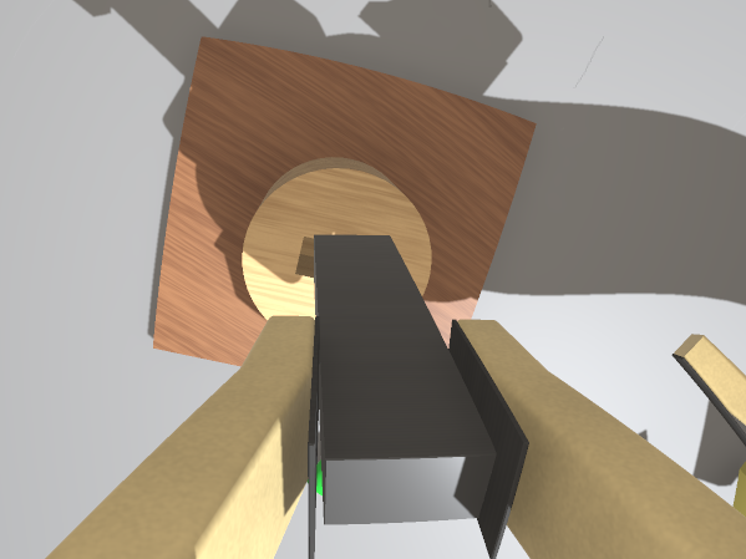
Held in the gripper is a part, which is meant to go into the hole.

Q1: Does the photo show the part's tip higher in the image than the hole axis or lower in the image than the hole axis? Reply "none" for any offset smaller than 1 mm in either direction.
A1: Higher

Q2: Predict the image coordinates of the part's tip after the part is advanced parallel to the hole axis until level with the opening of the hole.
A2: (345, 225)

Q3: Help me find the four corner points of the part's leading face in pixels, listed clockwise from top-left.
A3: (313, 234), (390, 235), (387, 274), (313, 273)

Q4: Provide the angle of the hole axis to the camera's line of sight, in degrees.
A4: 16.9

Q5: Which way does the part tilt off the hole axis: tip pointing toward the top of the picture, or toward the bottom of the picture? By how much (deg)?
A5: 2.4 degrees up

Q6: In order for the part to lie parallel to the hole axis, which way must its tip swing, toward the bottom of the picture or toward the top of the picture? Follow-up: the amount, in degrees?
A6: 2.4 degrees down

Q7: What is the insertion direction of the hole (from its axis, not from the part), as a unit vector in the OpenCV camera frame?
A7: [-0.01, -0.46, 0.89]

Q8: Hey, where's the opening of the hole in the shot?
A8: (332, 262)

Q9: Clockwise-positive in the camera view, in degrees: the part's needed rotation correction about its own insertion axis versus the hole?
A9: 12.7°

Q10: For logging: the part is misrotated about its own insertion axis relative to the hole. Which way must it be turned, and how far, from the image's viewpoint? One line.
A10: clockwise 12.7 degrees

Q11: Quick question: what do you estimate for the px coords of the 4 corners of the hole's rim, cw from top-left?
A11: (303, 236), (369, 251), (359, 288), (295, 274)

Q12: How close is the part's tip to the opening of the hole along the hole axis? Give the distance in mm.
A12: 35.4 mm

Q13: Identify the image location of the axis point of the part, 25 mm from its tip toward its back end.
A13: (360, 289)

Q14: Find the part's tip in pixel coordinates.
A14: (351, 254)

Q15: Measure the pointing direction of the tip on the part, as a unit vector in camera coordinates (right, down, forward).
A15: [-0.02, -0.50, 0.87]

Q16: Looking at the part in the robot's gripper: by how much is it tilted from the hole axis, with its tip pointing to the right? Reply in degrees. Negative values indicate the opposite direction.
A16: -1.1

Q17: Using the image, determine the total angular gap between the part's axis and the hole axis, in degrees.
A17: 2.6
